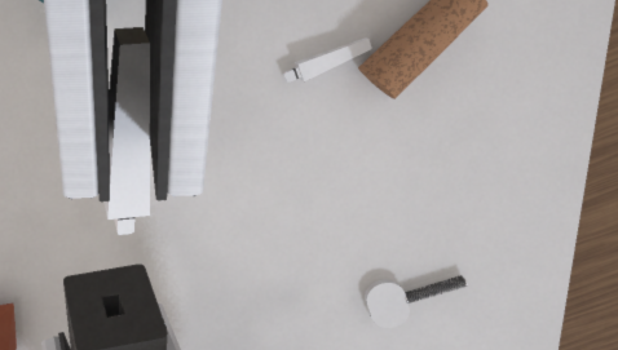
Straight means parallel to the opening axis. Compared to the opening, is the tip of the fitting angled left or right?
Left.
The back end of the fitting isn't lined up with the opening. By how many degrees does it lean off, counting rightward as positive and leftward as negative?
+2°
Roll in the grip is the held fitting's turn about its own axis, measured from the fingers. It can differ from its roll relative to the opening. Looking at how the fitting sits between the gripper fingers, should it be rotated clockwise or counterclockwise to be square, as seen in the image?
Clockwise
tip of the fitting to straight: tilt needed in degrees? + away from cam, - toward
-2°
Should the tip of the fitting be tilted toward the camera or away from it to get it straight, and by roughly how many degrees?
Toward the camera, 2°
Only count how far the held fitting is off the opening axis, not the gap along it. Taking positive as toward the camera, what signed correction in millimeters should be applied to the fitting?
-1 mm
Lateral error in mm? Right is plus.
2 mm
